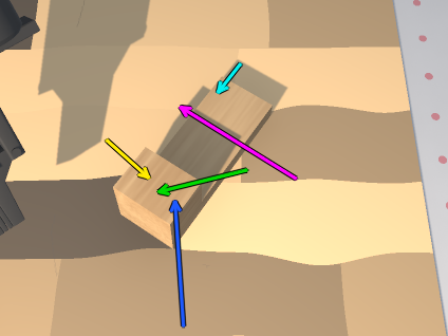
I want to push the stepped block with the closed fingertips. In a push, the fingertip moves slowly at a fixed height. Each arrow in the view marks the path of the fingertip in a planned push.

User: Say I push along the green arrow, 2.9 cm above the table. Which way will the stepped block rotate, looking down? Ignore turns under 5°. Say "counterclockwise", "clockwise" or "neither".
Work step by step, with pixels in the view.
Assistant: The push goes from (246, 170) to (159, 191).
In the view, it goes mostly left.
The center of mass is at (184, 170). Projected to the push's height, it's at (184, 158).
The push's line passes below the center of mass.
Pushing left, below the center of mass, turns it clockwise.
Answer: clockwise
